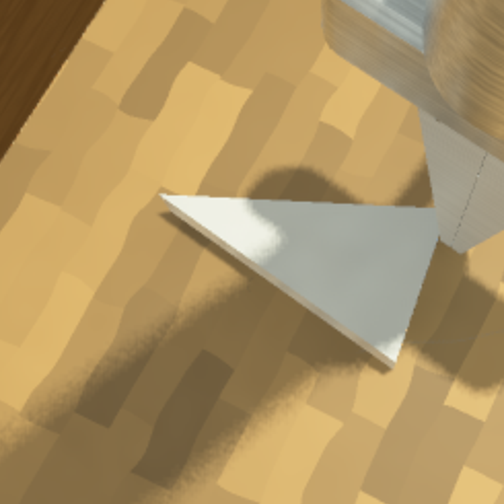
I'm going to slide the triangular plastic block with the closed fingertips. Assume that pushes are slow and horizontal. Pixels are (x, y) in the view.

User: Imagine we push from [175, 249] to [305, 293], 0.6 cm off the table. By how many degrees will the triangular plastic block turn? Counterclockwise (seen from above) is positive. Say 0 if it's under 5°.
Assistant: 0
